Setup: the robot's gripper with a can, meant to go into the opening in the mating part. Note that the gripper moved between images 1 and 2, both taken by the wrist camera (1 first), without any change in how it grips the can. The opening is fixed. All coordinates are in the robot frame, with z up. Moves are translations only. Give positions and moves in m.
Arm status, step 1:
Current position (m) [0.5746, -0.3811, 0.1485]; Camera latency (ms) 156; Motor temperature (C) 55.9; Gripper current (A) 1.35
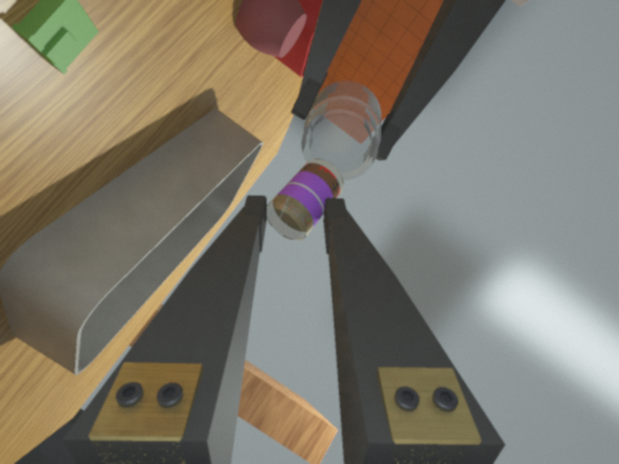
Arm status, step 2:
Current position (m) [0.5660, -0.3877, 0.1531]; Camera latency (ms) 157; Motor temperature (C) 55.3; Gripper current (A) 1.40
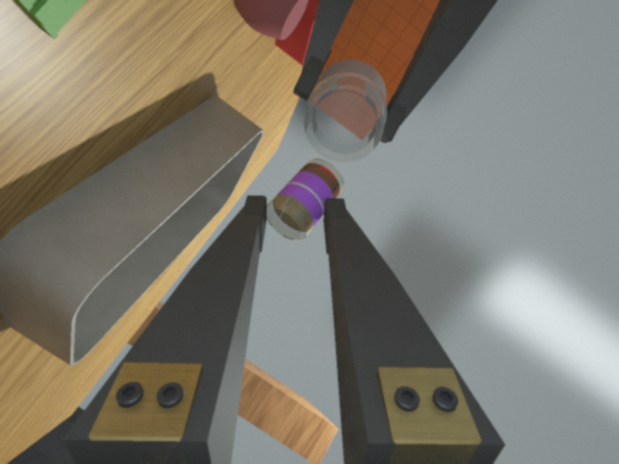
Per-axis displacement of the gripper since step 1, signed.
[-0.0086, -0.0066, 0.0046]
